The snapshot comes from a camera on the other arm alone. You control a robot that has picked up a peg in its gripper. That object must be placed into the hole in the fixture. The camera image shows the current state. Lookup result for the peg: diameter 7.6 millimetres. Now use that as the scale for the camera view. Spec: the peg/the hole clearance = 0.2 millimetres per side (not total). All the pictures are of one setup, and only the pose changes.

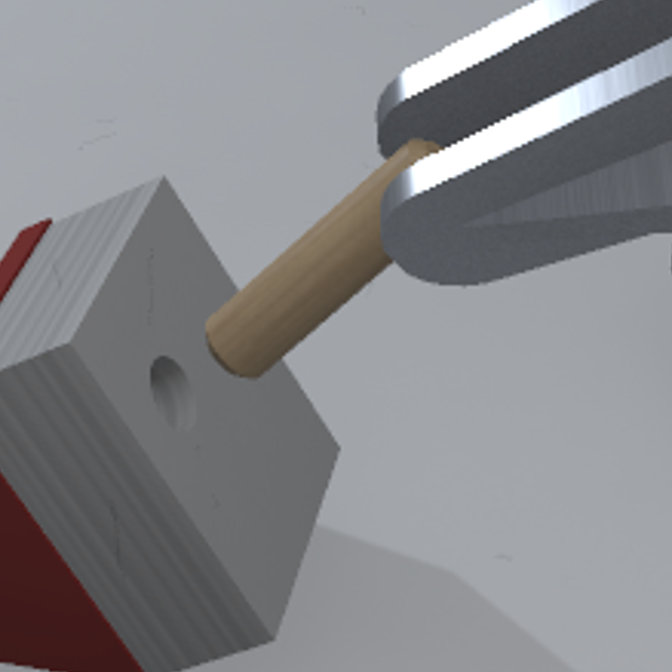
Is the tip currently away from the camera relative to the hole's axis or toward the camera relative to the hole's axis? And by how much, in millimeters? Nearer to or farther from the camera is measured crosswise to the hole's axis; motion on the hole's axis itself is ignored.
toward, 2.0 mm
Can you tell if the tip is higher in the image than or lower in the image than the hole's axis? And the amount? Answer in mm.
higher, 1.7 mm
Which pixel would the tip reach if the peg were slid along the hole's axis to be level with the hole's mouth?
(158, 381)
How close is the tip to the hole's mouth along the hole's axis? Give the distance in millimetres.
8.2 mm

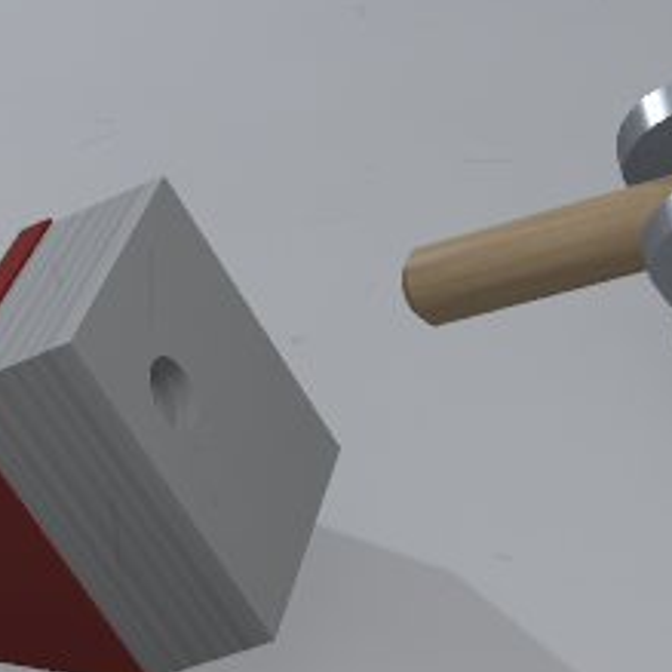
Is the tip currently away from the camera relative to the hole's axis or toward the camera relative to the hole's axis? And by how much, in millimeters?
toward, 1.3 mm
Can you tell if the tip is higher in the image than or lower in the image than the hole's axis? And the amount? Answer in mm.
higher, 1.0 mm
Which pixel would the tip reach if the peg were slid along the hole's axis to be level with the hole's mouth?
(164, 386)
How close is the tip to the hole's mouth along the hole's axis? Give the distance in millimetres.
29.1 mm
